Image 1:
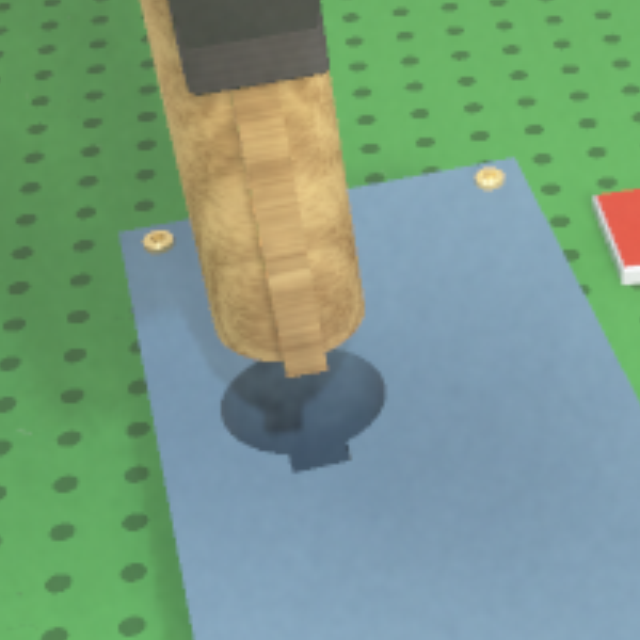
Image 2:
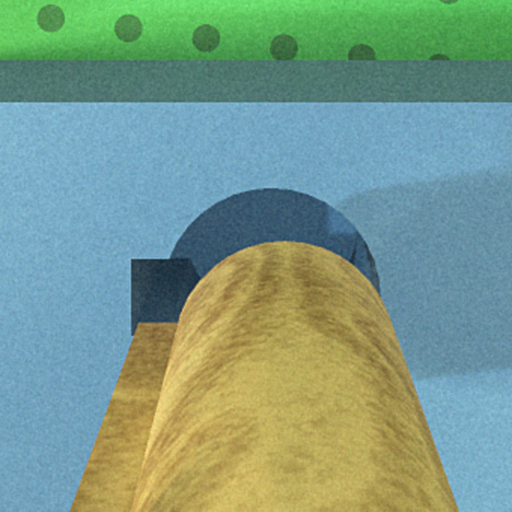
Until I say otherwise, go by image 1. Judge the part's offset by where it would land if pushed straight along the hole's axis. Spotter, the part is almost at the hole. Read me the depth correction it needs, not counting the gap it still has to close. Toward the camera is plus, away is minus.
+1.1 mm
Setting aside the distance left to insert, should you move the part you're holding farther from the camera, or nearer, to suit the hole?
Nearer
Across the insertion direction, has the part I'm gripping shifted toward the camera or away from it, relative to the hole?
It has shifted away from the camera.
